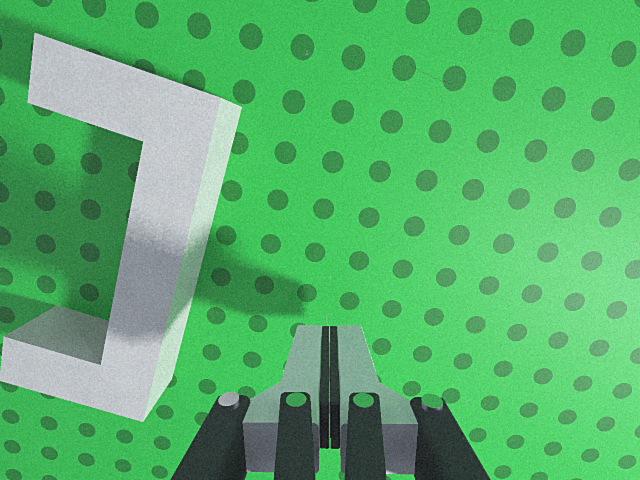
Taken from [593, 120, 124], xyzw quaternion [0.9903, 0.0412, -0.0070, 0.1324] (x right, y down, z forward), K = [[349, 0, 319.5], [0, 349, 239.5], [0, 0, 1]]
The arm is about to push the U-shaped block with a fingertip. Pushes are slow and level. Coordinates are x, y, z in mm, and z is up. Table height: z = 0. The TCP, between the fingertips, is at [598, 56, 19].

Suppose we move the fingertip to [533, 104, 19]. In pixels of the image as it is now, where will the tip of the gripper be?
[129, 184]

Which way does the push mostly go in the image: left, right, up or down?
left

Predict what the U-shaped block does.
It slides, and turns counterclockwise by about 30° (seen from above).
